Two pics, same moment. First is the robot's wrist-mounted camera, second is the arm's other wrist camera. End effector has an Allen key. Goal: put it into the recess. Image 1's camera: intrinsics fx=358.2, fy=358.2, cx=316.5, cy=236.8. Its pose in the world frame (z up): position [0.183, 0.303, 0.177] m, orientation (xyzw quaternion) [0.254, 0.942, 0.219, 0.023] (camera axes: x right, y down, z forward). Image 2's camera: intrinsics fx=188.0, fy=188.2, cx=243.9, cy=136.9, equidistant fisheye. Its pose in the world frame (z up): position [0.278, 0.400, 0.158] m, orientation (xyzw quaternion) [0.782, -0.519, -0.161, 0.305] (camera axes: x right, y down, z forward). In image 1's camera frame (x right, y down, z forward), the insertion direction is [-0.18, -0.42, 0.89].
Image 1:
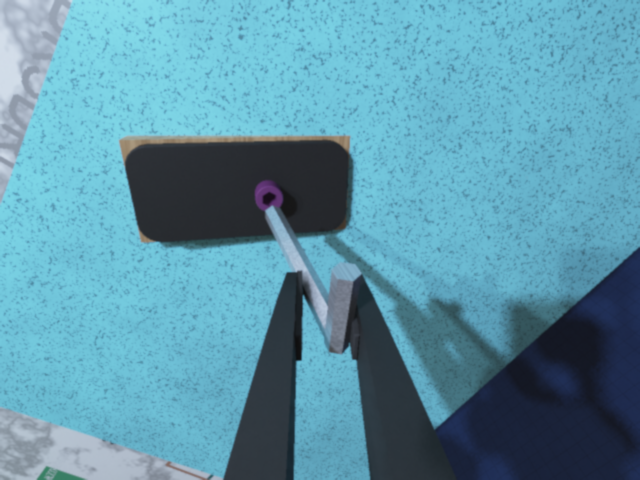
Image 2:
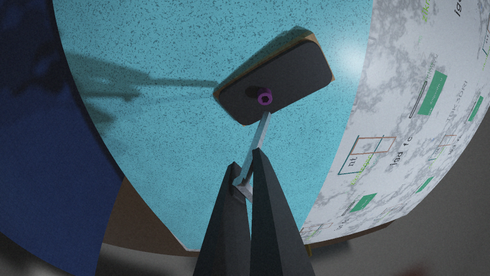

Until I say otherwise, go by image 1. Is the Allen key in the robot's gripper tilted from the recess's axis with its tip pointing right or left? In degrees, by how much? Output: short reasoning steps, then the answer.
Tip at (272, 212)
50 mm back along its center line: (316, 296)
If it were straight, that would be at (285, 275)
The difference has a component of 27.1 px right
At about 3.41 px/mm, that's 27.1 / 3.41 = 7.9 mm
Its tail end leans asin(7.9 / 50) = 9° that way, so its tip points left
So: Left, 9°
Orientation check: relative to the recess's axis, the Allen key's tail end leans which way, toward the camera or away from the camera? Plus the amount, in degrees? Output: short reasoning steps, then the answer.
Tip at (272, 212)
50 mm back along its center line: (316, 296)
If it were straight, that would be at (285, 275)
The difference has a component of 29.7 px away from the camera
At about 2.86 px/mm, that's 29.7 / 2.86 = 10.4 mm
Its tail end leans asin(10.4 / 50) = 12° that way, so its tip points toward the camera
So: Away, 12°
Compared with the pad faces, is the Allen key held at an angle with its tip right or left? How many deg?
Left, 20°
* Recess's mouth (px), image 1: (269, 199)
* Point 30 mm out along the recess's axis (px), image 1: (274, 224)
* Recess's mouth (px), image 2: (264, 99)
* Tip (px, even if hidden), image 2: (267, 114)
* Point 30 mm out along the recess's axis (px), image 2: (267, 121)
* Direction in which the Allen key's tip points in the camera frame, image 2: [0.29, -0.64, 0.71]
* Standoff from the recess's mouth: 20.0 mm
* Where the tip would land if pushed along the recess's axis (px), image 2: (265, 100)
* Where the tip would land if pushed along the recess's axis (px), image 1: (269, 196)
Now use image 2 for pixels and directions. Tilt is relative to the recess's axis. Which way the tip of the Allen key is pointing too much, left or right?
It points too much to the right.
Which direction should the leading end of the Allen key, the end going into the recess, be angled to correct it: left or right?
left
